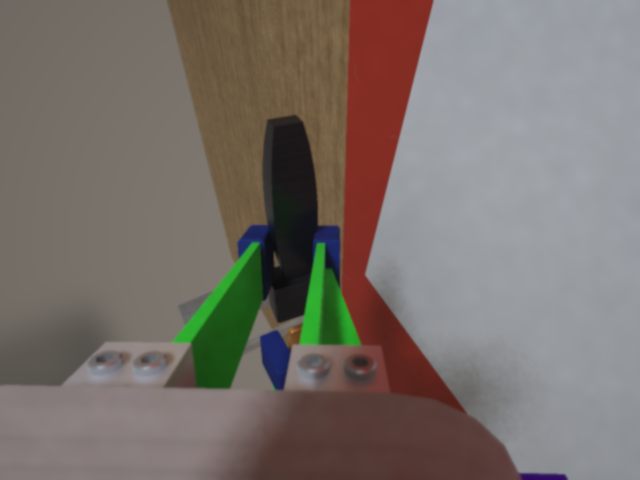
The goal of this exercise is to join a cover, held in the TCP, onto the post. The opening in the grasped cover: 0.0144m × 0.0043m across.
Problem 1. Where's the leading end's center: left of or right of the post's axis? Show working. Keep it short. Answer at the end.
Leading end at (297, 305), post at (301, 325)
Gap along the axis ≈ 14.2 mm
Pushed straight on, it lands at (297, 324)
Its miss has a component of 3.8 px left
Scale that way ≈ 1.98 px/mm
Offset = 3.8 / 1.98 = 1.9 mm
Answer: left
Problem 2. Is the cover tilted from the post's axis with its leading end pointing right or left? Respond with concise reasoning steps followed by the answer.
Leading end at (297, 305)
50 mm back along its center line: (291, 220)
If it were straight, that would be at (297, 221)
The difference has a component of 5.3 px left
At about 2.46 px/mm, that's 5.3 / 2.46 = 2.2 mm
Its back end leans asin(2.2 / 50) = 3° that way, so its leading end points right
Answer: right
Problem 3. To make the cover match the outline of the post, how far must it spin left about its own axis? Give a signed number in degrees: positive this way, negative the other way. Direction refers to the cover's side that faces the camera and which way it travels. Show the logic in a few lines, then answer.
Across its leading end, its midline runs from (273, 313) to (320, 298)
Matched to the post, that would run from (274, 315) to (319, 296)
So it's rolled about 6° left
Answer: -6
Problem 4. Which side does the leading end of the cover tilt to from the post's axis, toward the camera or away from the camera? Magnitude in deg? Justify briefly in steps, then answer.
Leading end at (297, 305)
50 mm back along its center line: (291, 220)
If it were straight, that would be at (297, 221)
The difference has a component of 0.7 px away from the camera
At about 1.43 px/mm, that's 0.7 / 1.43 = 0.5 mm
Its back end leans asin(0.5 / 50) = 1° that way, so its leading end points toward the camera
Answer: toward, 1 deg
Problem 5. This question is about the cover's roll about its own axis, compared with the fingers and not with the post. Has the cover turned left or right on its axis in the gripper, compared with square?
right
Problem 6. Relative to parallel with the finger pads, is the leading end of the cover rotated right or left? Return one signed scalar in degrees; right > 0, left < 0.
0
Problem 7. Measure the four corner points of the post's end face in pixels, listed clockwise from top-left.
(290, 328), (311, 320), (312, 322), (291, 330)
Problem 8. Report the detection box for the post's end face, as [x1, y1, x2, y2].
[290, 320, 312, 330]
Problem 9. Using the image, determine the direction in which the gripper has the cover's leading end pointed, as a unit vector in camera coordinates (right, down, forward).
[0.01, 0.79, 0.61]
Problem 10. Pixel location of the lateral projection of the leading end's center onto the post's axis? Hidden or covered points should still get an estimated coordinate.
(301, 306)
